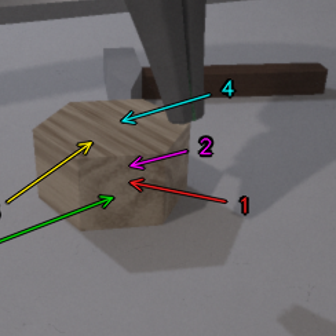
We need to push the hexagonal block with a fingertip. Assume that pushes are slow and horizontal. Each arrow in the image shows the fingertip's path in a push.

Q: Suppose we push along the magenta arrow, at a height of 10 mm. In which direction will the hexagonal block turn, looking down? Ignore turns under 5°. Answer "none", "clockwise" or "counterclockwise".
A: counterclockwise
